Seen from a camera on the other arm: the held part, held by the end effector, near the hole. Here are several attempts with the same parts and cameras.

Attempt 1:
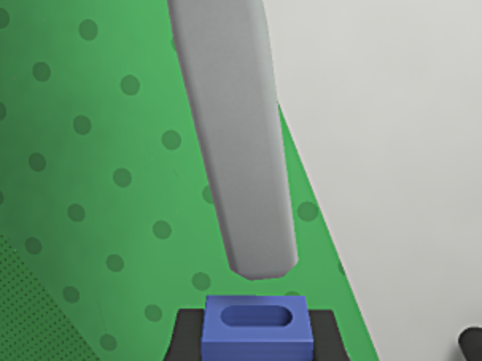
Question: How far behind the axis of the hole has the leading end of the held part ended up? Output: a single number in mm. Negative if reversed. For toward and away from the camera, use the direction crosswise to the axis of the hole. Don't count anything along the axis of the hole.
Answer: -0.3

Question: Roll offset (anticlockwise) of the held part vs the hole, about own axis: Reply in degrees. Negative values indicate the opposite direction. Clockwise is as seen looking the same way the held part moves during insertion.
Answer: -1.4

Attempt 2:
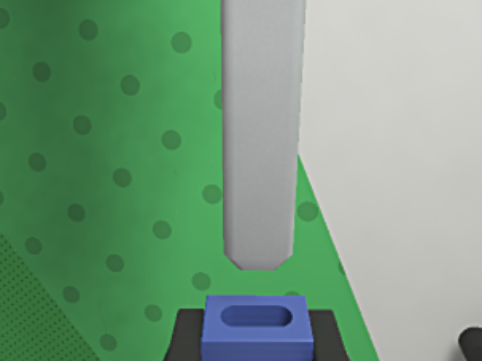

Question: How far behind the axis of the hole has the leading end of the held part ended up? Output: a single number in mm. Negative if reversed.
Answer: 0.0

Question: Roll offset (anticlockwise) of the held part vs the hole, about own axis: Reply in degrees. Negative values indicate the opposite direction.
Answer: 0.0

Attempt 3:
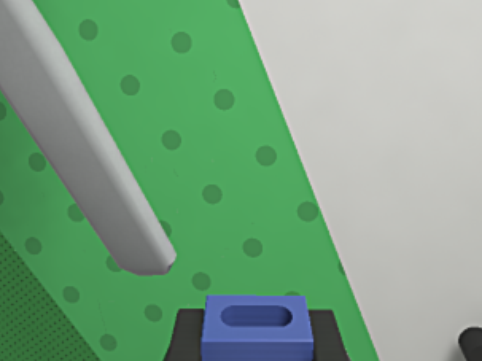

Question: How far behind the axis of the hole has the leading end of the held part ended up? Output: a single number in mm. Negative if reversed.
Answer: 7.5

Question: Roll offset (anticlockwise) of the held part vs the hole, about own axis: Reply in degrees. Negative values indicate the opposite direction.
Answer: -14.0

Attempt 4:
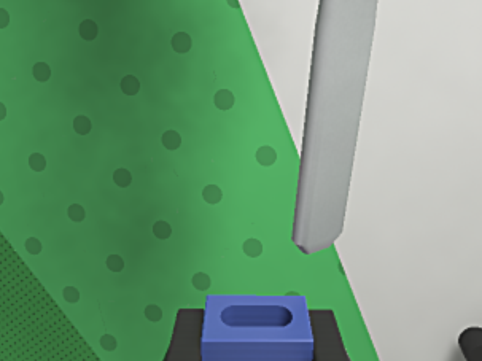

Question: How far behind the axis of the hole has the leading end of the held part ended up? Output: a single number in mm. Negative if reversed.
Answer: 17.0

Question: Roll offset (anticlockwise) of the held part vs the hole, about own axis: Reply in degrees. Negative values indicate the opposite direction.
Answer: 31.6

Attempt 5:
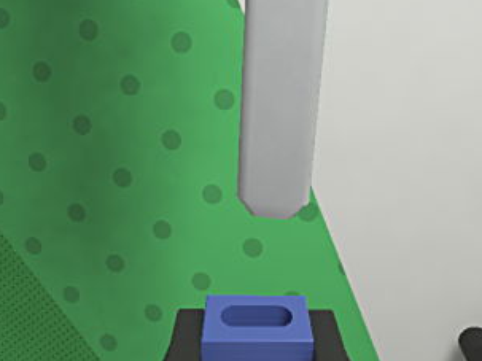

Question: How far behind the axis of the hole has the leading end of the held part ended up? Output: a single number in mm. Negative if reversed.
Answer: 0.2

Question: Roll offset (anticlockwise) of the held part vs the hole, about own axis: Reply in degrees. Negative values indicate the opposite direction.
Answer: -8.6

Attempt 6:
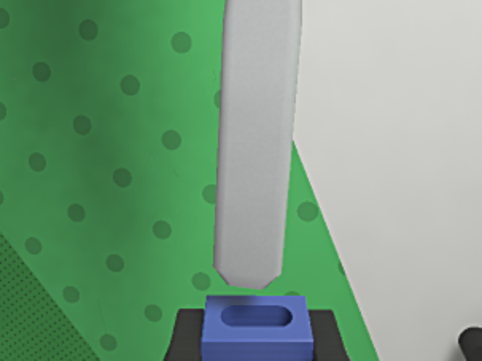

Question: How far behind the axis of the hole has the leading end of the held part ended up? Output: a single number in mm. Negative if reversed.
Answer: -1.9

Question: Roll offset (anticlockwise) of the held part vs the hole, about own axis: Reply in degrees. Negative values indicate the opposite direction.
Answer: -8.4

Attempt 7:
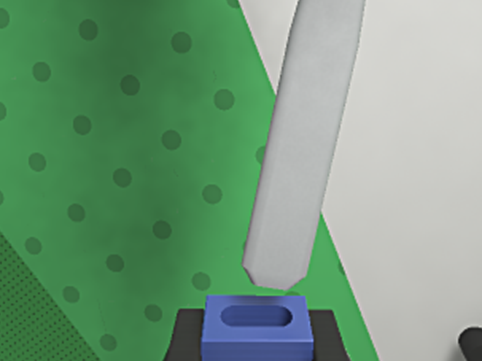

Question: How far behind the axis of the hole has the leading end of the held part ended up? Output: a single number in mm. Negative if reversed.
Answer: 0.8

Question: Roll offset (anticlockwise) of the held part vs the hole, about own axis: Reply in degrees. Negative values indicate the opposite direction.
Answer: 3.3

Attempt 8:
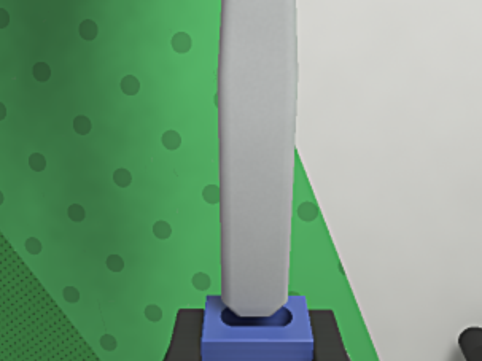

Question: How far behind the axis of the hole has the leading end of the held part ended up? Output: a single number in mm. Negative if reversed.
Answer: 0.0

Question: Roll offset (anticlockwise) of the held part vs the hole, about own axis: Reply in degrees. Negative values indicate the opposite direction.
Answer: 0.0
